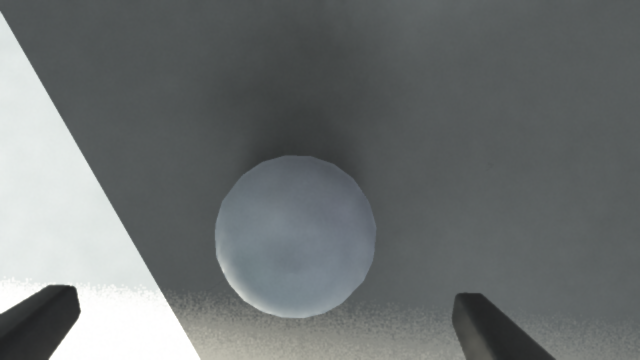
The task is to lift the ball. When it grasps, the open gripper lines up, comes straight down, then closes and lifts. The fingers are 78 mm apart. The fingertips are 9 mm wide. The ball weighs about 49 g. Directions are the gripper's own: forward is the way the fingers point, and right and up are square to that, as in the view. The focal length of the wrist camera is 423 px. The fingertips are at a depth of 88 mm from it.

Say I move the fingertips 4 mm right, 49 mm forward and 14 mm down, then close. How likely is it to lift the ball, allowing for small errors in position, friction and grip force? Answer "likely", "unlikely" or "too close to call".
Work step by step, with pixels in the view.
Open fingertips: (180, 242) and (417, 246)
Their height above the table: 33 mm
Way in: clear.
The fingers overlap it by 21 mm from their tips.
Width at the pads: 51 mm
Once gripped, the pads press on it about 10° from head-on.
Weight: about 49 g
Center of mass: (296, 234), 1 mm horizontally from the middle of where it's gripped
The pads can hold that.
Answer: likely

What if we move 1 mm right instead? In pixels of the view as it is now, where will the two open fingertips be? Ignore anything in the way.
(82, 300) and (456, 307)

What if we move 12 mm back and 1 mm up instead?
(42, 338) and (473, 346)
